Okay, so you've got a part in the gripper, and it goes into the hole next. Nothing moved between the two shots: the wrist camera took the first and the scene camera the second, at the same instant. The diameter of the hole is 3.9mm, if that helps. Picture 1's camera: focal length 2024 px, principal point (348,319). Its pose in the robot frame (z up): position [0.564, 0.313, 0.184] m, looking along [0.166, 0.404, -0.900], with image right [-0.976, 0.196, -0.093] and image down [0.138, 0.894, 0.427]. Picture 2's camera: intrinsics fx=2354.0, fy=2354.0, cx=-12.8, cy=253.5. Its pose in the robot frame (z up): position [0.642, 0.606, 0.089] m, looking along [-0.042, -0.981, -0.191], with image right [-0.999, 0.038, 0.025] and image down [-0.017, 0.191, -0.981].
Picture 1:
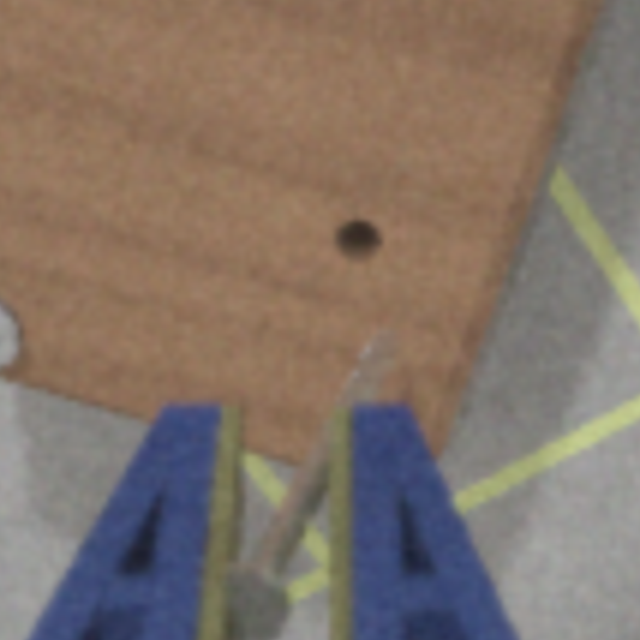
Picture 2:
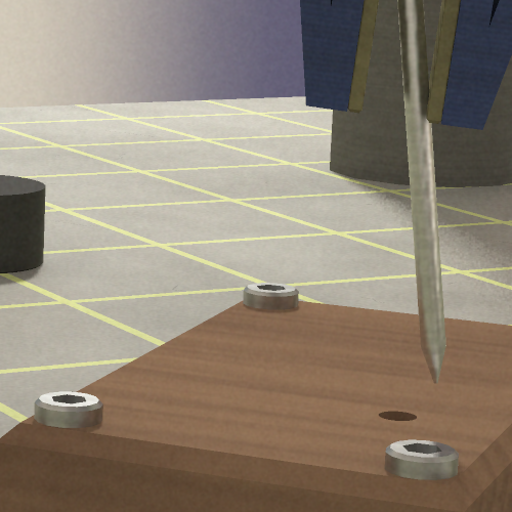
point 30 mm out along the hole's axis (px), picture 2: (415,123)
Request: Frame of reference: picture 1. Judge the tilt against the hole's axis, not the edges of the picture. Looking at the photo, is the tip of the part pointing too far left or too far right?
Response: It's pointing too far right.
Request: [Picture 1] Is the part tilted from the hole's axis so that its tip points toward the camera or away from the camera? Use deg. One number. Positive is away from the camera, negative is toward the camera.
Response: 2.7
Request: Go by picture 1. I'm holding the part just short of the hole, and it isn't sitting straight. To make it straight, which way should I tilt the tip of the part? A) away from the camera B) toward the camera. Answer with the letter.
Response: B
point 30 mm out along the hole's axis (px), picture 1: (320,408)
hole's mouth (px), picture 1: (358,240)
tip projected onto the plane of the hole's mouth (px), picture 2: (432,432)
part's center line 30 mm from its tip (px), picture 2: (415,80)
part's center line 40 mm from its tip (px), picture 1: (273,552)
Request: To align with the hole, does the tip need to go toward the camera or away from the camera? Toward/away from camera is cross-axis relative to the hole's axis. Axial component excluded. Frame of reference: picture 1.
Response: toward
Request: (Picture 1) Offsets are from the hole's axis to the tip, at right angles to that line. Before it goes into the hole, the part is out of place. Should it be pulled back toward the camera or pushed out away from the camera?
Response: Pulled back
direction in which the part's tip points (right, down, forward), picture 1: [0.21, -0.35, 0.91]
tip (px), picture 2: (435,383)
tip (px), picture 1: (393,329)
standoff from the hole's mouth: 0.5 cm
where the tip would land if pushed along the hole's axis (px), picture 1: (398,303)
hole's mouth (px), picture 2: (397,416)
